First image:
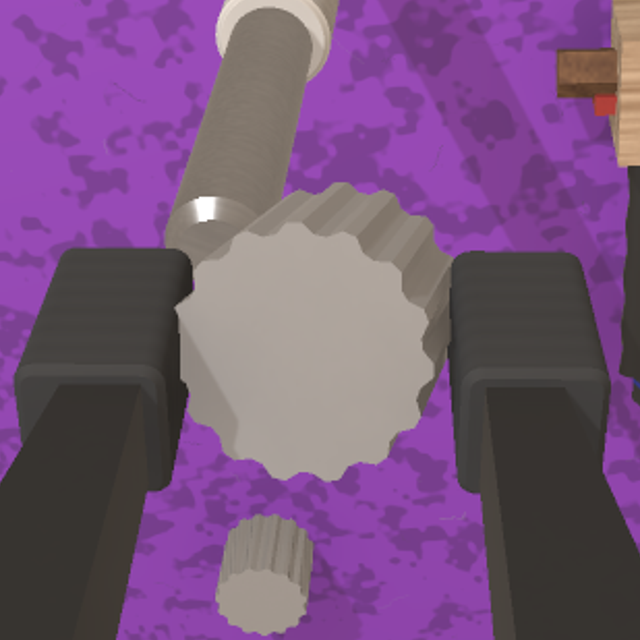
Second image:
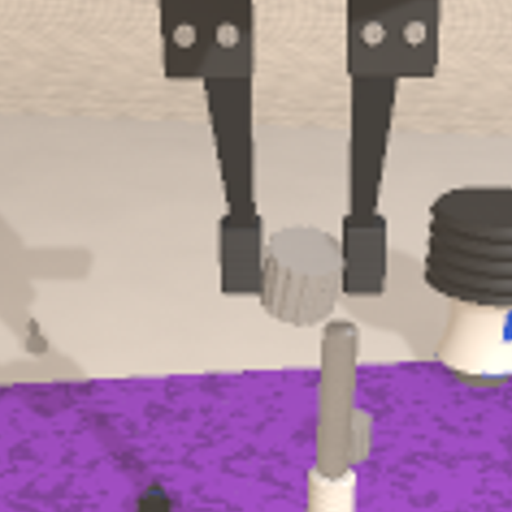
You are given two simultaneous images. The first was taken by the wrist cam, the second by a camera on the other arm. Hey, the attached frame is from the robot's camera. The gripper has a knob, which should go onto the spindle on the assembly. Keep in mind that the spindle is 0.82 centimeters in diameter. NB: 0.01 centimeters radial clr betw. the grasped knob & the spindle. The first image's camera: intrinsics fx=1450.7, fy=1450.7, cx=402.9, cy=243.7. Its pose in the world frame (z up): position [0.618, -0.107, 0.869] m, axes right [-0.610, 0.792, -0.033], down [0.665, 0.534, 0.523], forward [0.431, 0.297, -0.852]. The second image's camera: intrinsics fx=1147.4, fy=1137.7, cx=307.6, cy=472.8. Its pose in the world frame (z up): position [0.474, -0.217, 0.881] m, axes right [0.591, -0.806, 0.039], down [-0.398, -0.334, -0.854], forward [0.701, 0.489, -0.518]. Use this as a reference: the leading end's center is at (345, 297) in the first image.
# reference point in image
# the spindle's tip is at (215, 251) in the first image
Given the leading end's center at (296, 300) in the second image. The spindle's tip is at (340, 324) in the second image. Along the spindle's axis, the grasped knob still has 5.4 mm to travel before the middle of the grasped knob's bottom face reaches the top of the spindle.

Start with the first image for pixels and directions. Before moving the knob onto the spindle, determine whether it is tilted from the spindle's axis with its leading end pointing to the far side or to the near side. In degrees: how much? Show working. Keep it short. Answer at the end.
Leading end at (345, 297)
10 mm back along its center line: (315, 335)
If it were straight, that would be at (335, 380)
The difference has a component of 35.5 px to the near side
At about 12.23 px/mm, that's 35.5 / 12.23 = 2.9 mm
Its back end leans asin(2.9 / 10) = 17° that way, so its leading end points to the far side
Answer: Far side, 17 deg
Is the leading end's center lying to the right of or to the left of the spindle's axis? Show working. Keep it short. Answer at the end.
Leading end at (345, 297), spindle at (215, 251)
Gap along the axis ≈ 5.4 mm
Pushed straight on, it lands at (350, 257)
Its miss has a component of 133.8 px right
Scale that way ≈ 13.25 px/mm
Offset = 133.8 / 13.25 = 10.1 mm
Answer: Right
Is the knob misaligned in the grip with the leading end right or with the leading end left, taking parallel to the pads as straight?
Right
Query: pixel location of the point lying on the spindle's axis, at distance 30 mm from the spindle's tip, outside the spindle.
(141, 523)
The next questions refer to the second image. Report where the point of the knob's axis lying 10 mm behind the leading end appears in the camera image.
(304, 266)
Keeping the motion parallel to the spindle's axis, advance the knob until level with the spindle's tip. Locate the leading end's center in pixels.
(295, 322)
